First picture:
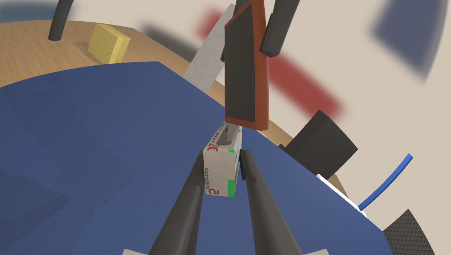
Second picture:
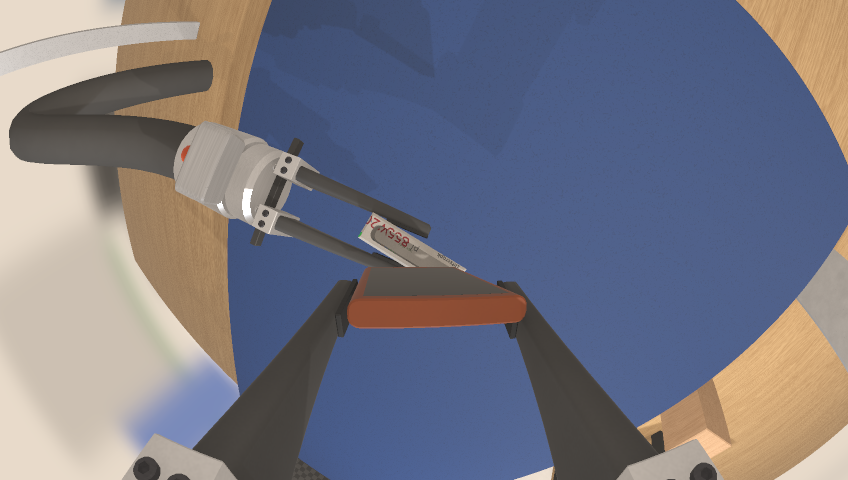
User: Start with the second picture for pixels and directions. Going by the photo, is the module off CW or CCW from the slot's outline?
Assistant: It's off 30.8° CCW.
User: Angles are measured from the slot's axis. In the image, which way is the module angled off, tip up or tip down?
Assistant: Tip up
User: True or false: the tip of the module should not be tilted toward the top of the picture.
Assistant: True
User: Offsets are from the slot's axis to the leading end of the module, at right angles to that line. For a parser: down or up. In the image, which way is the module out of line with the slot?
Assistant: down
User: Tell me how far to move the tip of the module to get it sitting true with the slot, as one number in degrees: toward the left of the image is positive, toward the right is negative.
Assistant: -7.0°
